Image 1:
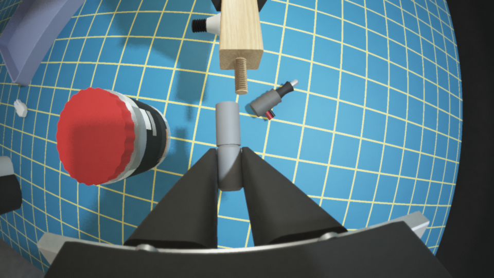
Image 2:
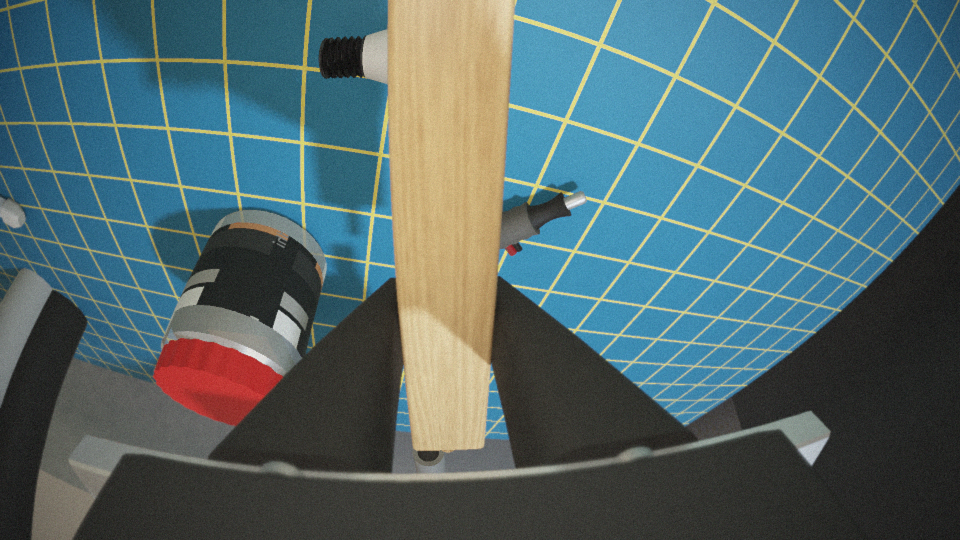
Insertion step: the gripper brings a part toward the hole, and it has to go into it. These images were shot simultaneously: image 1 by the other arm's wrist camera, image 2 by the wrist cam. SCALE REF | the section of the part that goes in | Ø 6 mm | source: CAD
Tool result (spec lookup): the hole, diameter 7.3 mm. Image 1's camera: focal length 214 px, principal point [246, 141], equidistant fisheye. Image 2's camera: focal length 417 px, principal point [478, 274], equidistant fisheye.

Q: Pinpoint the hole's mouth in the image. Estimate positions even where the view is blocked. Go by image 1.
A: [227, 105]
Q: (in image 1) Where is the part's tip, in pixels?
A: [241, 92]
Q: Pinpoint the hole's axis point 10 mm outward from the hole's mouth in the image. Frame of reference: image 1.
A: [226, 84]
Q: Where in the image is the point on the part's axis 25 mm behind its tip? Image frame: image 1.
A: [239, 47]
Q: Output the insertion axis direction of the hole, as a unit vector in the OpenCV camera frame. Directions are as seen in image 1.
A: [0.05, 0.99, -0.15]
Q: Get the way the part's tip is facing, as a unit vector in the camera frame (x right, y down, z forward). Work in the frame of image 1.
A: [0.04, 0.99, -0.15]
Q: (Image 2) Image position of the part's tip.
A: [447, 444]
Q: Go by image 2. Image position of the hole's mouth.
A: [428, 452]
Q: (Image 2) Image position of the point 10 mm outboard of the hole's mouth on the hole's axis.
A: [426, 438]
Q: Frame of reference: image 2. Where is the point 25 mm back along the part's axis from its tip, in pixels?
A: [447, 405]
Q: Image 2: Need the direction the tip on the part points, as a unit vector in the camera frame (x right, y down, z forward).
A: [-0.05, 0.76, 0.65]
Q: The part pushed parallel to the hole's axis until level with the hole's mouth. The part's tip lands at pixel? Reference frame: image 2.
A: [448, 452]
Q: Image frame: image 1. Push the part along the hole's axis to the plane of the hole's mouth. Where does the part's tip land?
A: [242, 104]
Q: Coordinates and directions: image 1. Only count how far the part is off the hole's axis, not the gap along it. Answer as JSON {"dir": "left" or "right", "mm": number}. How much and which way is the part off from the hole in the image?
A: {"dir": "right", "mm": 6.6}
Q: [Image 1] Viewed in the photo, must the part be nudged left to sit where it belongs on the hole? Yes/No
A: Yes
